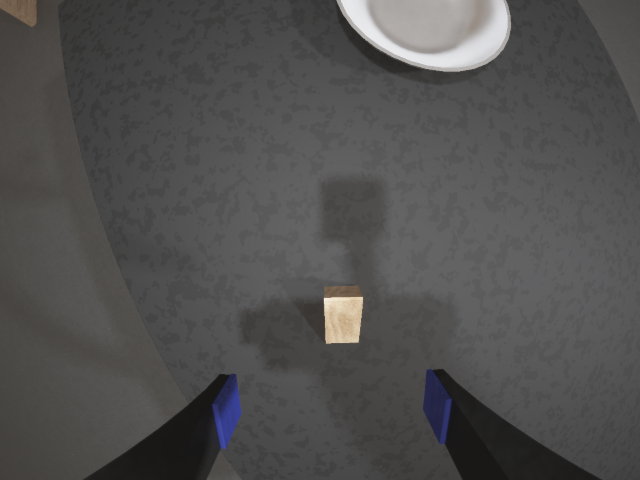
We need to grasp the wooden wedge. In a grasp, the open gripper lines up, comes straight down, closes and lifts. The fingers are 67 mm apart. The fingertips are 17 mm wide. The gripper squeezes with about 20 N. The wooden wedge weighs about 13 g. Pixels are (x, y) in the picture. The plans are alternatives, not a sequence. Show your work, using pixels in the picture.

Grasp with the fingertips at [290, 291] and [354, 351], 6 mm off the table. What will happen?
Way in: clear.
The fingers overlap it by 20 mm from their tips.
They meet a corner or a slope.
That's too steep for friction to hold.
Answer: It slips out of the fingers as they lift.

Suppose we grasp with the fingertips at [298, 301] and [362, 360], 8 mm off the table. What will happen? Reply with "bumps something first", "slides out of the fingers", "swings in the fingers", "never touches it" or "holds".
Way in: clear.
The fingers overlap it by 17 mm from their tips.
They meet a corner or a slope.
That's too steep for friction to hold.
Answer: slides out of the fingers

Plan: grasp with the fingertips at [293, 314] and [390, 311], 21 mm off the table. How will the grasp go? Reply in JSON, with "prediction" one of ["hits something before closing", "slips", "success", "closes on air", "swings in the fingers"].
Way in: clear.
The fingers overlap it by 12 mm from their tips.
Width at the pads: 24 mm
Once gripped, the pads press on it head-on.
Weight: about 13 g
Center of mass: [342, 311], 2 mm horizontally from the middle of where it's gripped
The pads can hold that.
Answer: {"prediction": "success"}

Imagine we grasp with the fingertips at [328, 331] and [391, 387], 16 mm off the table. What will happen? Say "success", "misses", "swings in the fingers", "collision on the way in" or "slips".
Way in: a finger hits the wooden wedge at [331, 320].
Answer: collision on the way in

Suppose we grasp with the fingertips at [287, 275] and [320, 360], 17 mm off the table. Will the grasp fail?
Way in: clear.
Between the pads: nothing. They close 3 mm to the side of it.
Answer: Yes

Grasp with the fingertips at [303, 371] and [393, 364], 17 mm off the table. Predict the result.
Way in: clear.
Between the pads: nothing. They close 24 mm to the side of it.
Answer: The fingers miss it, and close on air.
